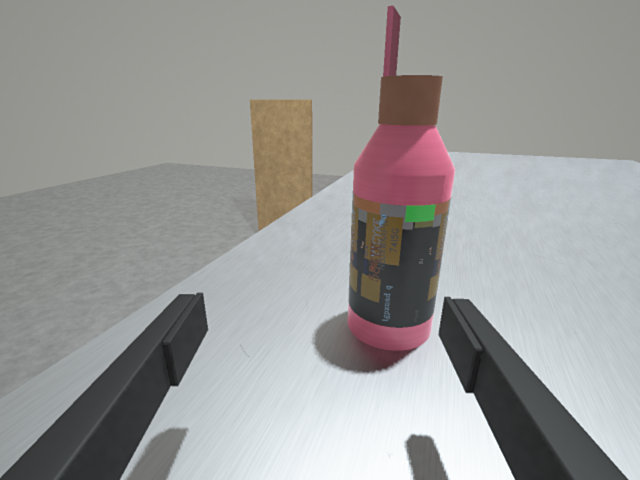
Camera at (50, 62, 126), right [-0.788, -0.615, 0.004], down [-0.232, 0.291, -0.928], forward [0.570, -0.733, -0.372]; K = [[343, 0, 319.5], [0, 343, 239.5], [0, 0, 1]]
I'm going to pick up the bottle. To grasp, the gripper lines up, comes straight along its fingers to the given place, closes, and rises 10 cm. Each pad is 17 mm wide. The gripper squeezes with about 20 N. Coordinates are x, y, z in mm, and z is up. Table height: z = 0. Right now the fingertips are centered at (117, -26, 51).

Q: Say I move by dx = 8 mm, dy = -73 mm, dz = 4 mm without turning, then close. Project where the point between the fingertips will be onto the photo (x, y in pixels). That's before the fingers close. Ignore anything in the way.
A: (392, 242)

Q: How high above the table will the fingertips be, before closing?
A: 55 mm

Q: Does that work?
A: Yes.
